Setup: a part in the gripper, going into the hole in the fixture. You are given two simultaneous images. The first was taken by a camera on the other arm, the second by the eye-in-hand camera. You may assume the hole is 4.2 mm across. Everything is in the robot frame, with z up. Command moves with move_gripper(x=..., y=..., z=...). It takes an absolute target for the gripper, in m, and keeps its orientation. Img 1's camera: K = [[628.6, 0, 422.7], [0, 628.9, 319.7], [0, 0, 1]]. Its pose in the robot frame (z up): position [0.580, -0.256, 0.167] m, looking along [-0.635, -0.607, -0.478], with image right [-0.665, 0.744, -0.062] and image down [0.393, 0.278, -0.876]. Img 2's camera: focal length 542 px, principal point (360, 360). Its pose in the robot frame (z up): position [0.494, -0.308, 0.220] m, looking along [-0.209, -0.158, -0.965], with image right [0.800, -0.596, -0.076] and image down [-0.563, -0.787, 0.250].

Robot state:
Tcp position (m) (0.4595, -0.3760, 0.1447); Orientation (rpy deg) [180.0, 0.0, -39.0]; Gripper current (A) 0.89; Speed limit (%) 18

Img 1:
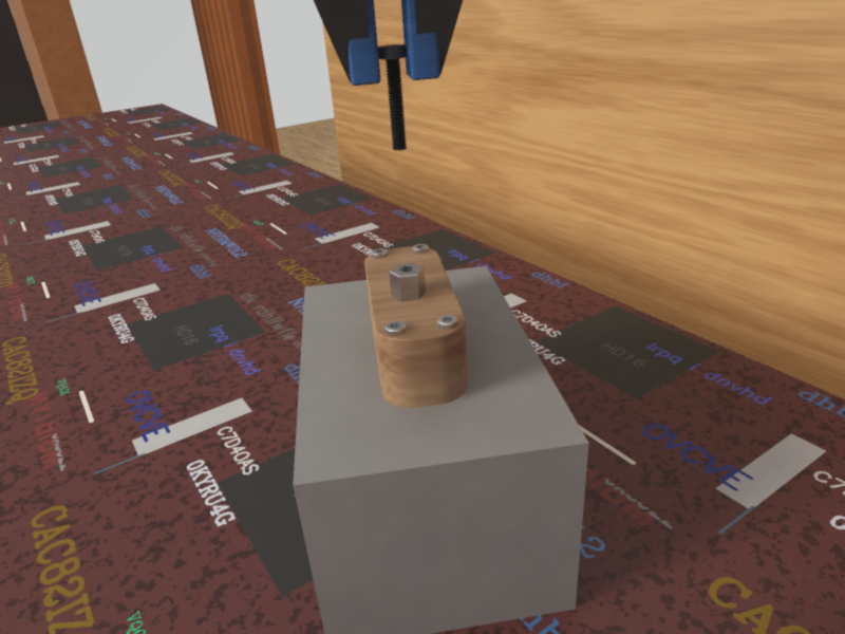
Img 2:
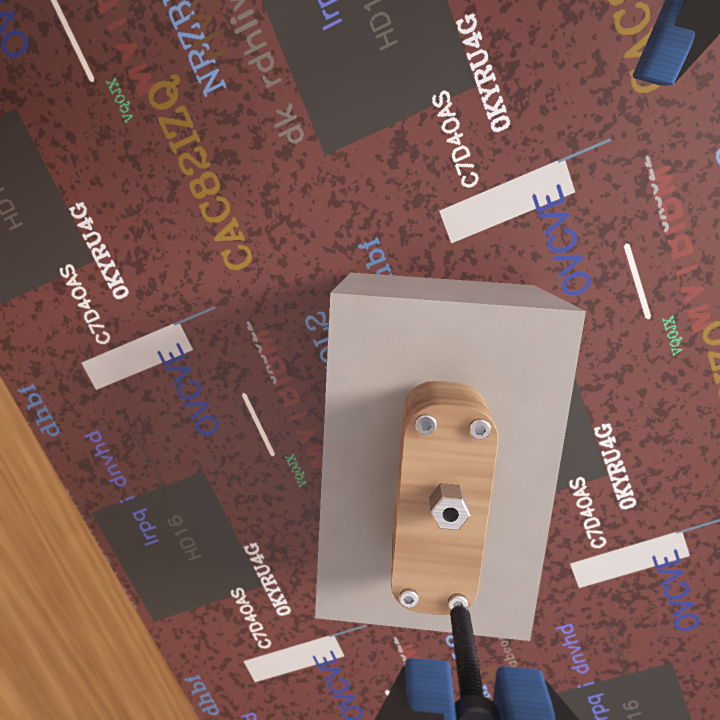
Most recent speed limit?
18%
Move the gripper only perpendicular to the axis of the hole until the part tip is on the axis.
move_gripper(x=0.4614, y=-0.3752, z=0.1447)
